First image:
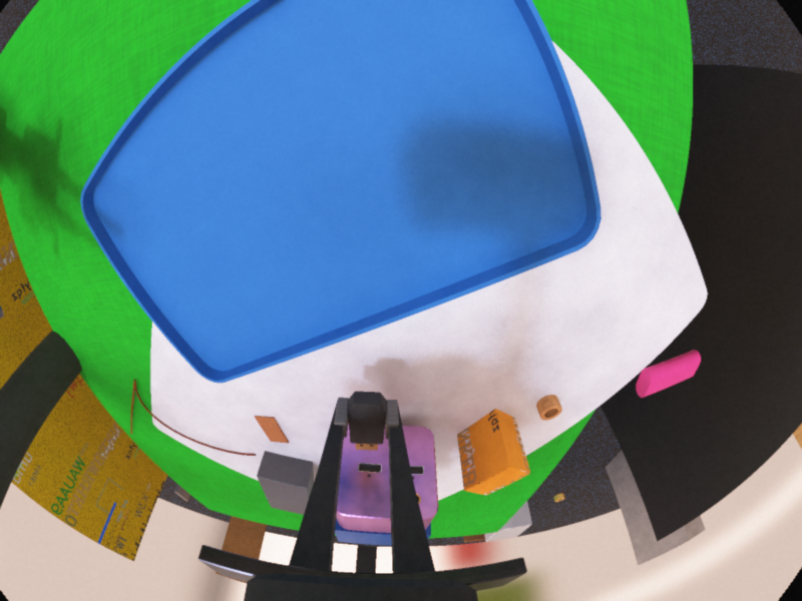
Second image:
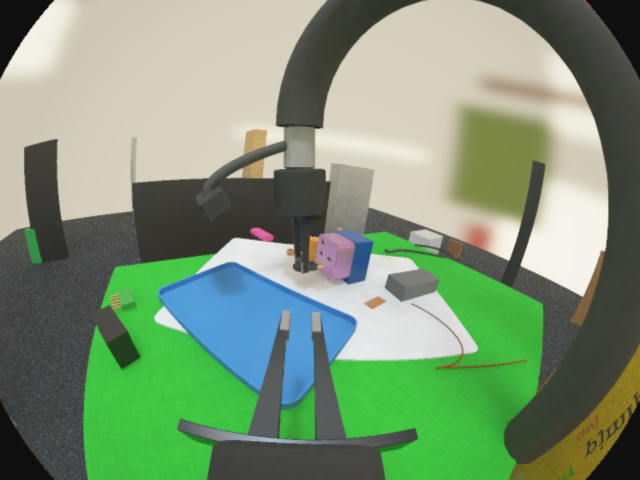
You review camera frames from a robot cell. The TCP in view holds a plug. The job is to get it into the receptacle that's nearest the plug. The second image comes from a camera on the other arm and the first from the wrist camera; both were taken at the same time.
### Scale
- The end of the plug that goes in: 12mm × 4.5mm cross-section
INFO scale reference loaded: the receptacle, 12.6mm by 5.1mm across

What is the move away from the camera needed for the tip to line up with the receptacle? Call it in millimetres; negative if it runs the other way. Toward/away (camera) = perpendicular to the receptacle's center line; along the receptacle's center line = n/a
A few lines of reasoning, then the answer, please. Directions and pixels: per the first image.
The first image: tip at [366, 446], receptacle at [369, 467]
The second image: tip at [321, 264], receptacle at [328, 259]
Let g be the gap along the axis, d the offset away from the first image's camera, and s the offset to the right in the first image
s ≈ -1.7 mm
In the first image it looks 12.0 mm out along the axis: 0.44 g + 0.9 d + 0.01 s = 12.0
In the second image it looks 12.1 mm out along the axis: 0.85 g + 0.22 d + 0.48 s = 12.1
Solving: g = 13.4 mm, d = 6.8 mm
Answer: -6.8
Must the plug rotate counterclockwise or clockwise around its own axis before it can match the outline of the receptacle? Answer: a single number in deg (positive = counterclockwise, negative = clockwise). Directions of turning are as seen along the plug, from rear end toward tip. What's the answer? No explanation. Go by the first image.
-3
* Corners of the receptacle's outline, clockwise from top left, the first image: [359, 463], [380, 464], [380, 472], [358, 470]
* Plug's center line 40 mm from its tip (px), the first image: [367, 405]
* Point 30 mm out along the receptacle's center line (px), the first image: [370, 442]
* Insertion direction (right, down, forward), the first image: [-0.07, 0.84, 0.54]
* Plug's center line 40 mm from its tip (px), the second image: [298, 267]
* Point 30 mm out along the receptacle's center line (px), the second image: [312, 261]
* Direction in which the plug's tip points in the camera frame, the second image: [0.86, -0.03, 0.51]
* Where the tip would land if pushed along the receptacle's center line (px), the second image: [329, 263]
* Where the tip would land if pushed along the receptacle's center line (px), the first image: [366, 457]
